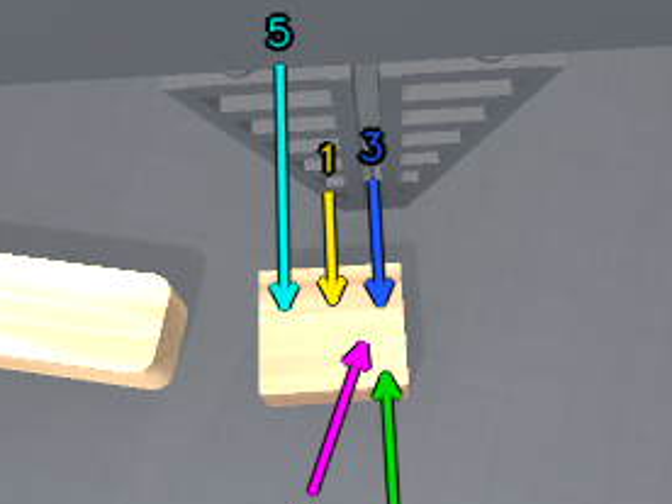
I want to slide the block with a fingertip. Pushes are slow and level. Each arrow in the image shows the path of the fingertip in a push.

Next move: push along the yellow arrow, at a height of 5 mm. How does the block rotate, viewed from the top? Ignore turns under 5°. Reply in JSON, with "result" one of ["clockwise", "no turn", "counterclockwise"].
{"result": "no turn"}
